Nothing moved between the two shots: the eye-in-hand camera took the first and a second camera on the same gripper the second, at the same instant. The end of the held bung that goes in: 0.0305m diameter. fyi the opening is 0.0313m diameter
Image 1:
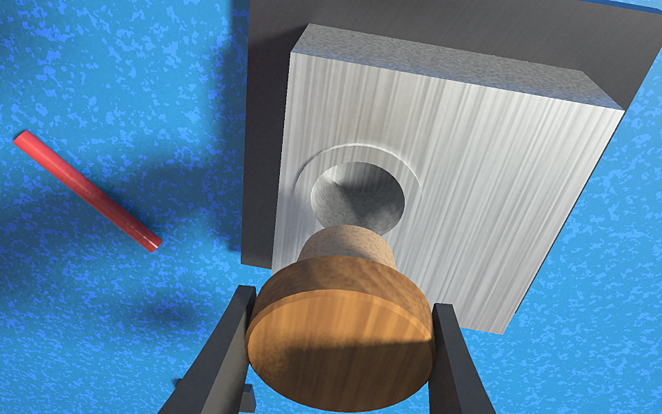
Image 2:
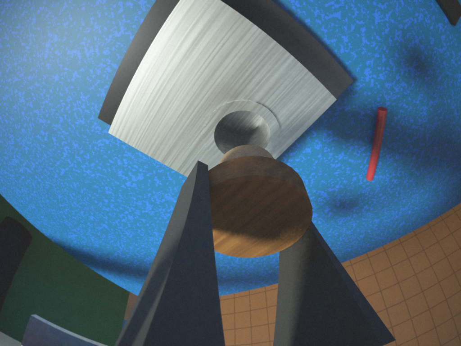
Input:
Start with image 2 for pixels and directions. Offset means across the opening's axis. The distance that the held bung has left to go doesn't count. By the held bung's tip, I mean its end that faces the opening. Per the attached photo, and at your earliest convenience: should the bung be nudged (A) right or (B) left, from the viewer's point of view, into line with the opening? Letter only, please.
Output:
B
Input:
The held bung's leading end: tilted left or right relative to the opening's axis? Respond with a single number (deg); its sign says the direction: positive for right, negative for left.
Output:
1
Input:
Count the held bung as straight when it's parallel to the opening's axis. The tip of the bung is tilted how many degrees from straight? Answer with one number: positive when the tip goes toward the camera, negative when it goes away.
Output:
-2°
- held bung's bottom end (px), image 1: (347, 261)
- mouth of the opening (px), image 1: (357, 203)
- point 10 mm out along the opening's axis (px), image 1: (355, 220)
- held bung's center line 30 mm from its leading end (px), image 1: (339, 351)
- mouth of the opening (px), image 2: (242, 136)
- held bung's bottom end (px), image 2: (247, 170)
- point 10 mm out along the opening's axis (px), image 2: (243, 145)
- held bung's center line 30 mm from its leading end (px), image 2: (251, 221)
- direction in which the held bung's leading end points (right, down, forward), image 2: [0.01, -0.60, 0.80]
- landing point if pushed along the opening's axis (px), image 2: (243, 137)
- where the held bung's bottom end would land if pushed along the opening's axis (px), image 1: (354, 202)
